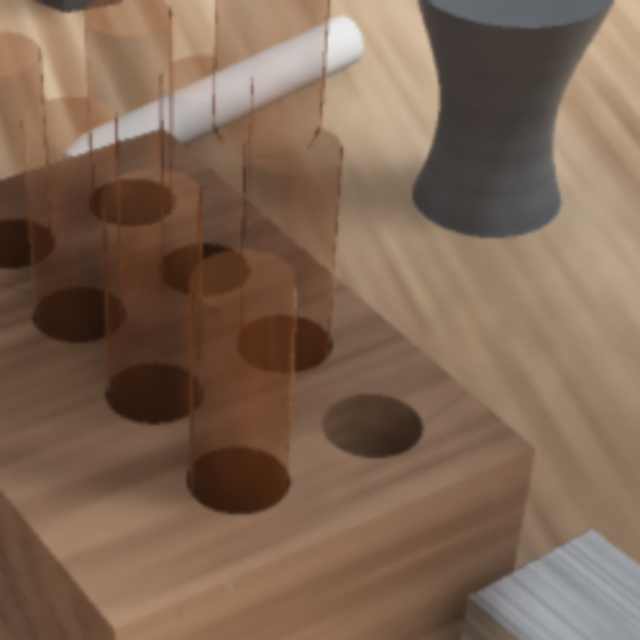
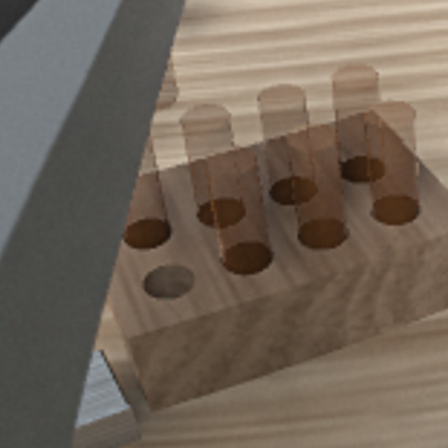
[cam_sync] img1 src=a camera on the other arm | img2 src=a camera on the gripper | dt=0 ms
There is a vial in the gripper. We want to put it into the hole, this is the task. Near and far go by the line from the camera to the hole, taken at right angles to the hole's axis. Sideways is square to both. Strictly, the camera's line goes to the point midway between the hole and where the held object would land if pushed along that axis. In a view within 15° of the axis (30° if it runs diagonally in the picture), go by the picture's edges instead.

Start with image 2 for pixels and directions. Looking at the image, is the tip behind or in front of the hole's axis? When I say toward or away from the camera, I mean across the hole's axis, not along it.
Behind

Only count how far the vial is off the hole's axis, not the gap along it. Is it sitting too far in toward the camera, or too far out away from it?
Too far out away from it
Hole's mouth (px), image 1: (372,425)
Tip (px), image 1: (266,133)
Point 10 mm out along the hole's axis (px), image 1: (380,341)
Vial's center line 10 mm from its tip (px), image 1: (271,22)
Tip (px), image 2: (152,99)
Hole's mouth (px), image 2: (169,281)
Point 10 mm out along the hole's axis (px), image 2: (159,239)
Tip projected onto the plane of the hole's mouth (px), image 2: (181,242)
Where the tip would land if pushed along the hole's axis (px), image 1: (255,429)

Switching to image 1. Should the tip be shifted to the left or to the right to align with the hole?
Right

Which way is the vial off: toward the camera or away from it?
Toward the camera, 1.5 mm.

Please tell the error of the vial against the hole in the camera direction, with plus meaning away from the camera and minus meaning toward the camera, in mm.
-1.5 mm
